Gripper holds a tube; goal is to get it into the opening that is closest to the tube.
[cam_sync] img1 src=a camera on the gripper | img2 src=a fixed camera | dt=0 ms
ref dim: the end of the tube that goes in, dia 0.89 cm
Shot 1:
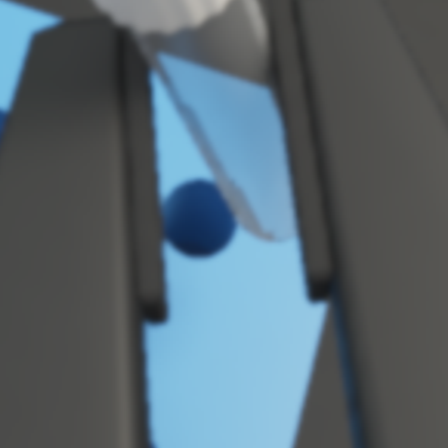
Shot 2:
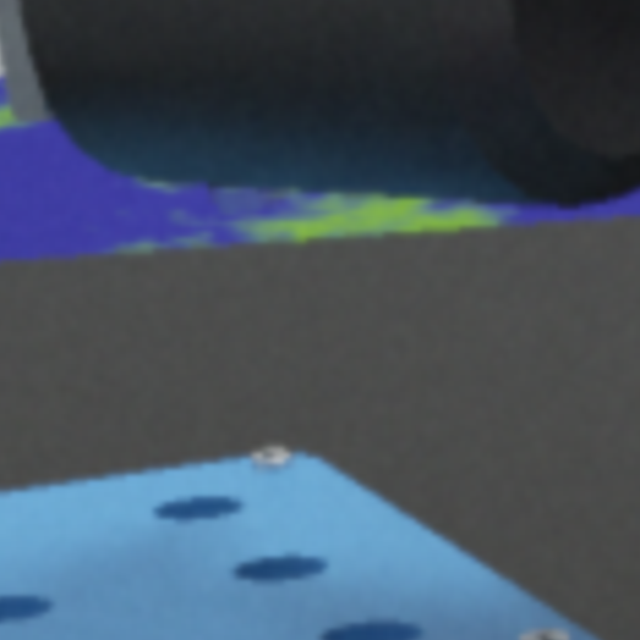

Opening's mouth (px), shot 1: [199, 218]
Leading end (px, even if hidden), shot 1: [275, 199]
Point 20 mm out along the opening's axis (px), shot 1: [211, 167]
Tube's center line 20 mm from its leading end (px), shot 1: [246, 133]
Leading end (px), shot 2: [255, 198]
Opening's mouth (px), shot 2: [198, 508]
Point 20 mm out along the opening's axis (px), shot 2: [182, 327]
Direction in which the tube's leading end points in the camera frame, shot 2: [0.31, 0.91, 0.27]
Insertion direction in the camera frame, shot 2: [0.10, 0.98, 0.16]
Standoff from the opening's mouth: 34 mm
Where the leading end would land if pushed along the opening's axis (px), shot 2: [281, 509]
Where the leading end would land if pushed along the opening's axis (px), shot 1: [242, 282]
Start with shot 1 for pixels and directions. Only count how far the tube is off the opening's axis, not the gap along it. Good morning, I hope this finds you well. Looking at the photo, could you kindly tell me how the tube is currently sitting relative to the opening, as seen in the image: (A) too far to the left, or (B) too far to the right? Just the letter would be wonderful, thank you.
B
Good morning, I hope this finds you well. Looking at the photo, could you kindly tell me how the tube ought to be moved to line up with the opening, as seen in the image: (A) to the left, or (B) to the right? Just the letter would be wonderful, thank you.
A
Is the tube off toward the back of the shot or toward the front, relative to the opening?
Toward the front
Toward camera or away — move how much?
6 mm away from the camera.
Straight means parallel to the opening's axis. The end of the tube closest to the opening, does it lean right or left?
It leans right.
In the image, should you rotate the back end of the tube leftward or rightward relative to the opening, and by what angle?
Rightward, 13°
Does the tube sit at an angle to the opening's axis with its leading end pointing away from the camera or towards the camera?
Away
